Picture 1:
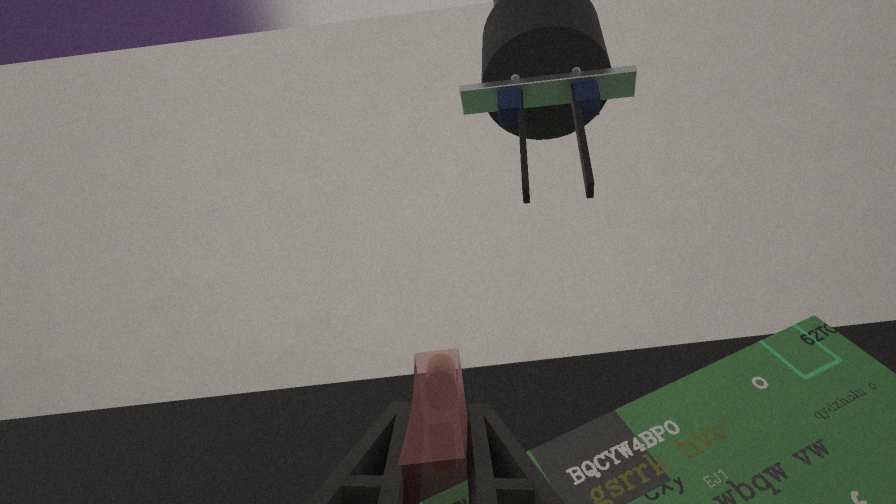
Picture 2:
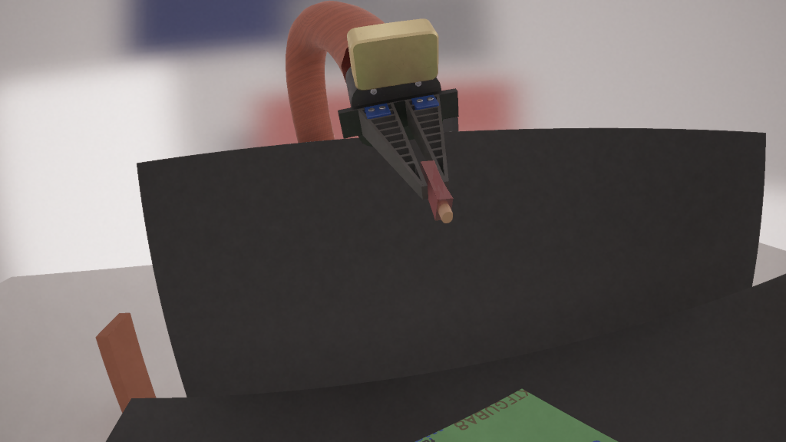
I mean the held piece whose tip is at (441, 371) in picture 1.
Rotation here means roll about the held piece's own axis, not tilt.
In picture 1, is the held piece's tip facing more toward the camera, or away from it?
Away

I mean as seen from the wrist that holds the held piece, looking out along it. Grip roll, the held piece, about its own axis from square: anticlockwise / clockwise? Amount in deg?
8° anticlockwise
